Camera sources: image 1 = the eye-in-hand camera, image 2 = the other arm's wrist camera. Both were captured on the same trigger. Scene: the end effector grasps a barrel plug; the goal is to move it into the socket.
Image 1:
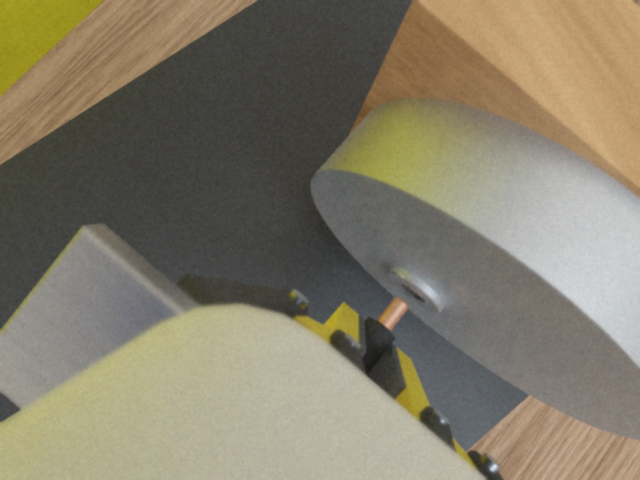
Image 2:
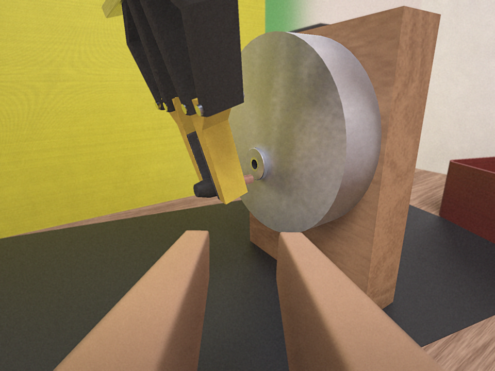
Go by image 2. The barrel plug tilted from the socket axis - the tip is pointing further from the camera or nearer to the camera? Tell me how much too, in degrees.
0 deg
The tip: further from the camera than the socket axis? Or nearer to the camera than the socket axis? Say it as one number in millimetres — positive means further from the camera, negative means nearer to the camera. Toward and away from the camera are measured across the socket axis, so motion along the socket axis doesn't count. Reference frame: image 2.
2.1
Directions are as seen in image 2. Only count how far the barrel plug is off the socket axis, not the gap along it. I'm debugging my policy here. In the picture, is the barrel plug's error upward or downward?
Downward
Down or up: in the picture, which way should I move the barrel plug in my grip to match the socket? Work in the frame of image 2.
up
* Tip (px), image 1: (402, 301)
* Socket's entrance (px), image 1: (413, 293)
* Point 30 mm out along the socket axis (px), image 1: (351, 370)
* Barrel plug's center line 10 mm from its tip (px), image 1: (383, 325)
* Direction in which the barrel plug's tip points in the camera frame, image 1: [0.64, -0.75, 0.17]
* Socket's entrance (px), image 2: (254, 164)
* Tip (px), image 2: (252, 178)
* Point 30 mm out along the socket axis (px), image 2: (209, 172)
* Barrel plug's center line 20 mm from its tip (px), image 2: (222, 184)
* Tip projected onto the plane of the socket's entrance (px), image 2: (255, 177)
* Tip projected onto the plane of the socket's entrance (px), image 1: (407, 295)
